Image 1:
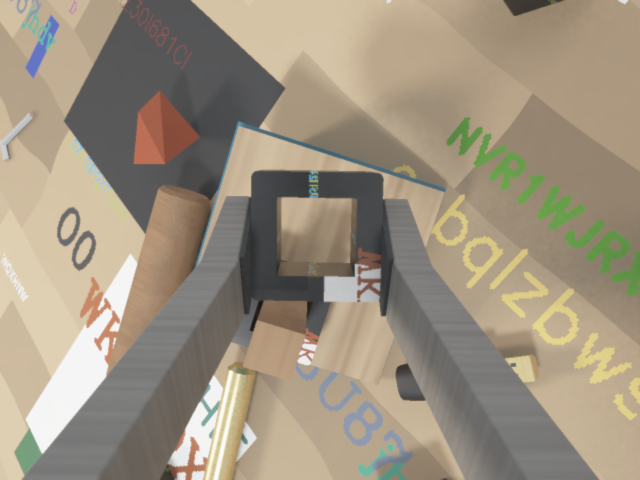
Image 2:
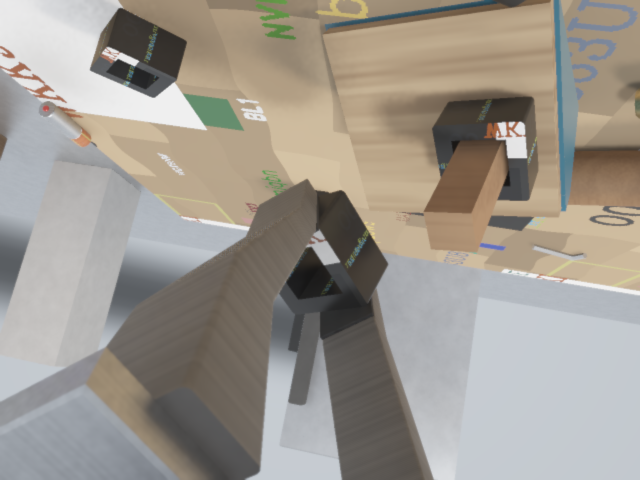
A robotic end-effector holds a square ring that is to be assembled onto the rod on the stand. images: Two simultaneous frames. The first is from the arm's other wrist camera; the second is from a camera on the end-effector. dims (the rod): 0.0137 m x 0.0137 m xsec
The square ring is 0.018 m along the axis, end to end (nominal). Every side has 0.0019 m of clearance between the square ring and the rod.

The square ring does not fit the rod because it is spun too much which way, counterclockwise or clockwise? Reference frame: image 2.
counterclockwise
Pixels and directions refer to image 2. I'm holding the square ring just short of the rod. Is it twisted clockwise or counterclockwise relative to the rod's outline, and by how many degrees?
Counterclockwise, 17 degrees.
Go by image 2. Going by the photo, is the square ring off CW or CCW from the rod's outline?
It's off 17° CCW.
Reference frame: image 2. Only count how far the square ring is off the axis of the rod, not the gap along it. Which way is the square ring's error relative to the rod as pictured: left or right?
Left
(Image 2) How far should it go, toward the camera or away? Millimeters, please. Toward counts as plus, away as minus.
+20 mm
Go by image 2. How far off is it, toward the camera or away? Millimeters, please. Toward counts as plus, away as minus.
-20 mm
